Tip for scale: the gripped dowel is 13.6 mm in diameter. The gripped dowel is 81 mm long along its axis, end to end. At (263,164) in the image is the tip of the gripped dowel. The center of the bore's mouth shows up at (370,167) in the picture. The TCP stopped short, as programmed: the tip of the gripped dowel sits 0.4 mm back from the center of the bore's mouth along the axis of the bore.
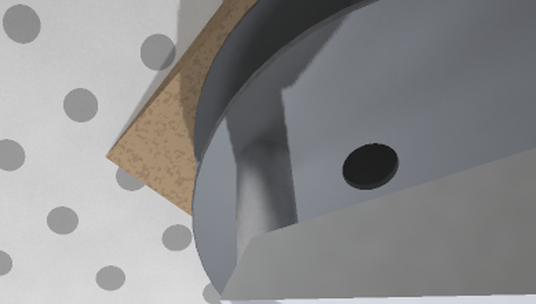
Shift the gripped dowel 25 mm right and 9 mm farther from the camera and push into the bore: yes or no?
Yes. It's already straight, so go ahead.
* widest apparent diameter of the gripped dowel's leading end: 55 px
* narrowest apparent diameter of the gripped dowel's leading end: 46 px
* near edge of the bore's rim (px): (366,144)
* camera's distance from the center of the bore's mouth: 17.8 cm
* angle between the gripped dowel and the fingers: 53°
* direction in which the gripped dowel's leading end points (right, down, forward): [0.08, -0.67, 0.74]
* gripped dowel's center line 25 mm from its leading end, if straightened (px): (270,225)
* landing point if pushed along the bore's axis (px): (263,163)
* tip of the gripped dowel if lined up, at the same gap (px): (370,168)
